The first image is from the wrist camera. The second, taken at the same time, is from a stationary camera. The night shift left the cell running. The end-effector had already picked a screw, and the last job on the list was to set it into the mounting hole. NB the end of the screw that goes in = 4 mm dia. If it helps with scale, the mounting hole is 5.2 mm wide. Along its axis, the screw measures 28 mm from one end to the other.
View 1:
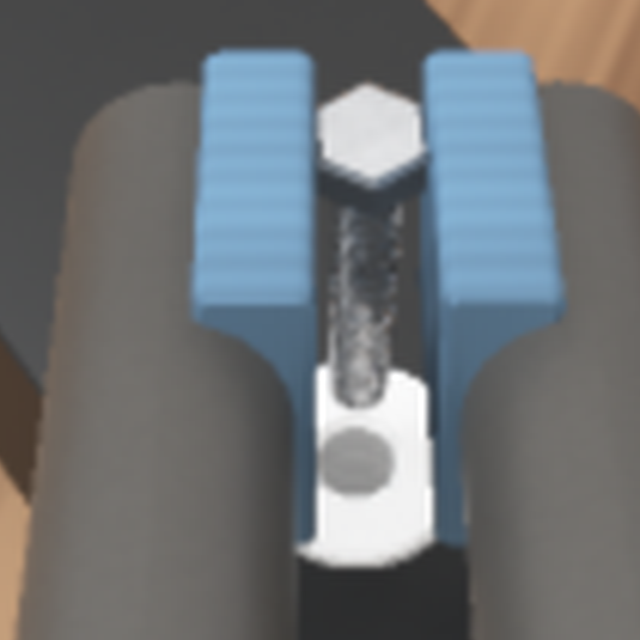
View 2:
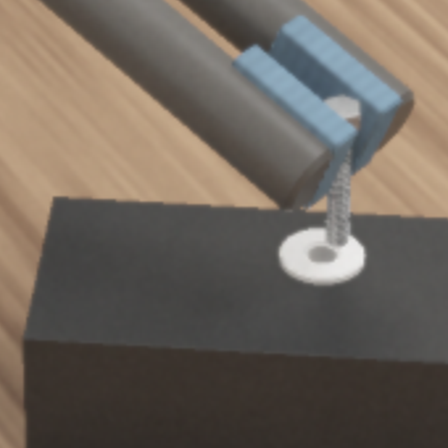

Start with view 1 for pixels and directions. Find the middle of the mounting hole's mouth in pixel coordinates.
(356, 457)

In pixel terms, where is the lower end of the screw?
(357, 387)

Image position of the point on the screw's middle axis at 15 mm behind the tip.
(364, 258)

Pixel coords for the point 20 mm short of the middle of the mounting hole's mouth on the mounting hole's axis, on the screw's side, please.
(362, 290)

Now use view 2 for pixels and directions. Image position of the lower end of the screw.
(337, 241)

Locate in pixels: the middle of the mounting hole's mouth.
(322, 252)

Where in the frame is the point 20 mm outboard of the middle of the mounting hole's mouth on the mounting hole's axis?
(325, 155)

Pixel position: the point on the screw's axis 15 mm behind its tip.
(339, 169)

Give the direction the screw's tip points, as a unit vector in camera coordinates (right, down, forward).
[-0.01, 0.84, 0.54]

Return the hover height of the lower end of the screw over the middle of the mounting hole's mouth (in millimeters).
4 mm

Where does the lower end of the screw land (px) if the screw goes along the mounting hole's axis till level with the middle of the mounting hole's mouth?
(336, 258)

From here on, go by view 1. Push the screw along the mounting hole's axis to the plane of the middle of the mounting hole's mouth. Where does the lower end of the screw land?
(356, 416)

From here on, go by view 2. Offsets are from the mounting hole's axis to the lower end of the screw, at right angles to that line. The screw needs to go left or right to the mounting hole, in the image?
Left

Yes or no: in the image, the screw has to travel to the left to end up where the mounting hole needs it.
Yes

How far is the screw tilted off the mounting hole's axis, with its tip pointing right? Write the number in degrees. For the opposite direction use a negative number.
0

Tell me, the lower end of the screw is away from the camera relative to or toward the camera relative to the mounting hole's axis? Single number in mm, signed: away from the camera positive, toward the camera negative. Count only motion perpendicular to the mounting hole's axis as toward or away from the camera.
-2
